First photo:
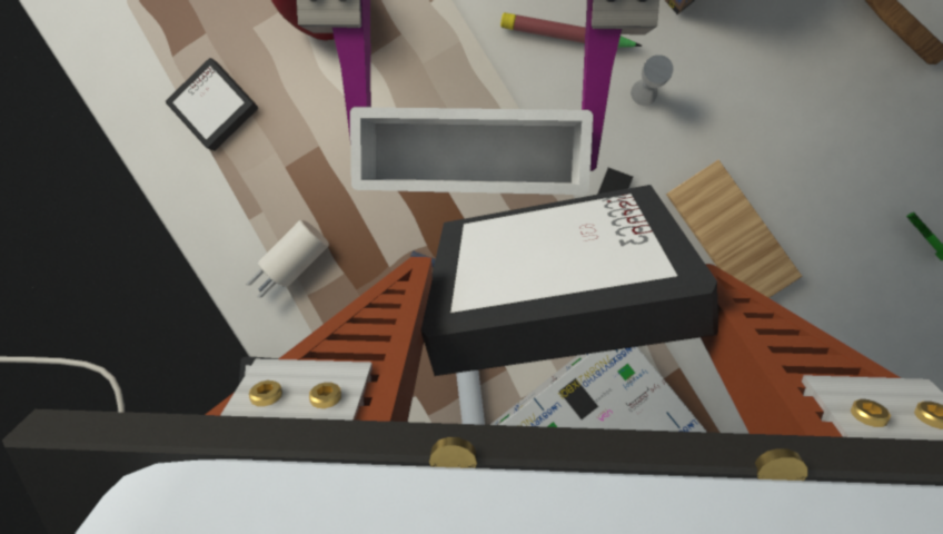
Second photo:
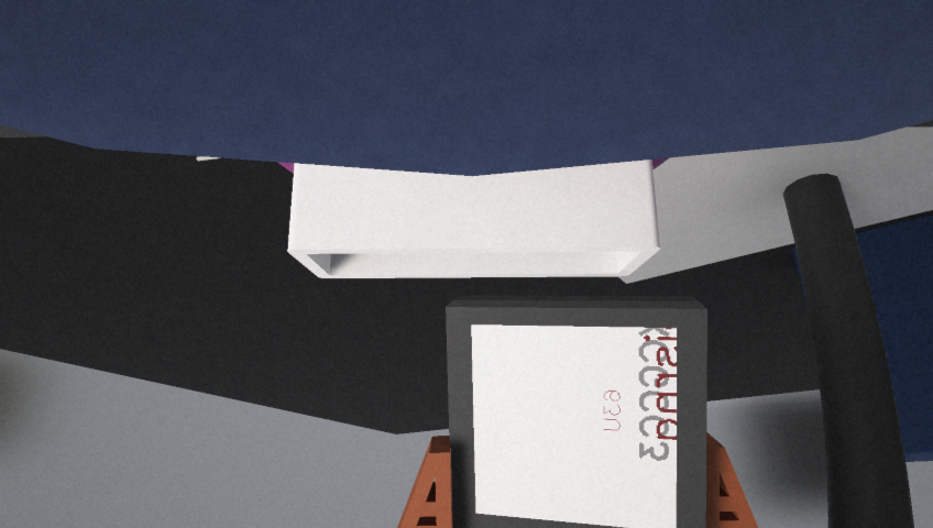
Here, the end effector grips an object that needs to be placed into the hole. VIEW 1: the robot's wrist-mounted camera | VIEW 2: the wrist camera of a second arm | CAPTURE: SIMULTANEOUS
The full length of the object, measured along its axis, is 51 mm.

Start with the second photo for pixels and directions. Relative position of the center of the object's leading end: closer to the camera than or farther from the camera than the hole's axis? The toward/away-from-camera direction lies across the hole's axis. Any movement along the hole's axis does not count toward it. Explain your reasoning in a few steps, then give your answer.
Leading end at (570, 298), hole at (473, 264)
Gap along the axis ≈ 3.0 mm
Pushed straight in, it lands at (569, 284)
Its miss has a component of 22.5 px farther from the camera
Scale that way ≈ 1.17 px/mm
Offset = 22.5 / 1.17 = 19.2 mm
Answer: Farther
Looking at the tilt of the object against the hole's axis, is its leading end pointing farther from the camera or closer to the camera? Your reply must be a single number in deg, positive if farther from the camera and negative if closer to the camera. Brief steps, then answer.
If it were straight, the object would be seen about 79° from end-on
It's seen about 97° from end-on
Its tail end leans 97 - 79 = 18° farther from the camera, so its leading end points closer to the camera
Answer: -18
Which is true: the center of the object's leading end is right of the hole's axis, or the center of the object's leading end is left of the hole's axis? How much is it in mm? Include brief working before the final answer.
Leading end at (570, 298), hole at (473, 264)
Gap along the axis ≈ 3.0 mm
Pushed straight in, it lands at (569, 284)
Its miss has a component of 95.5 px right
Scale that way ≈ 5.14 px/mm
Offset = 95.5 / 5.14 = 18.6 mm
Answer: 18.6 mm right
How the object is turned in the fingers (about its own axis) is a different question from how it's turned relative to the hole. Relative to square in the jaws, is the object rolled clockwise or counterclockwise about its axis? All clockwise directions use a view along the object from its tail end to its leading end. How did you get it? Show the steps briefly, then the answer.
Across its leading end, its midline runs from (457, 297) to (695, 298)
Square in the fingers, that would run from (454, 300) to (687, 295)
So it's rolled about 12° counterclockwise
Answer: Counterclockwise
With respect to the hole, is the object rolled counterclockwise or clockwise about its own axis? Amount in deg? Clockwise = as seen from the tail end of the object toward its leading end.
12° counterclockwise
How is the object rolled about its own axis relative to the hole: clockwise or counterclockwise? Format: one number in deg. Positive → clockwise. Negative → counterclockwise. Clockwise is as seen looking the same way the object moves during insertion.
-12
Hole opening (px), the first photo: (469, 150)
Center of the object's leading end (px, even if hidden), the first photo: (547, 221)
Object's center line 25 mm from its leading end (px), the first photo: (555, 267)
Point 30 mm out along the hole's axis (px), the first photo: (459, 145)
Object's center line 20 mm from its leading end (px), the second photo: (571, 391)
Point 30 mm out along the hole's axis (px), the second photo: (474, 437)
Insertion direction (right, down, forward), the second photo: [0.00, -0.97, 0.24]
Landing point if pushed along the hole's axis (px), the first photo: (546, 220)
